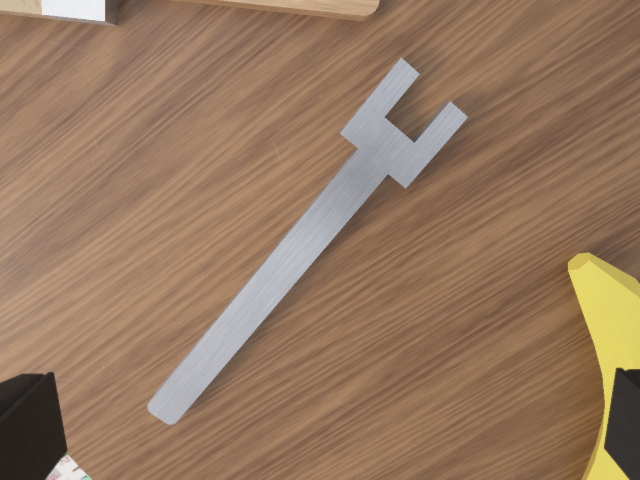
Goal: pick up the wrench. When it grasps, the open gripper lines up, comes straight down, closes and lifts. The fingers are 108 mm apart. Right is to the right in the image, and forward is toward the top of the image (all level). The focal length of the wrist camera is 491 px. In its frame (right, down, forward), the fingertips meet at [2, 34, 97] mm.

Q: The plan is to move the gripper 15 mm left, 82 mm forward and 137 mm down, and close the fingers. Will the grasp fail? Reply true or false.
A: true

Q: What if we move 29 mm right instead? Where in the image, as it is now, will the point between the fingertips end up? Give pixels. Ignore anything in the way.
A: [477, 411]

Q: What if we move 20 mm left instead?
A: [229, 409]
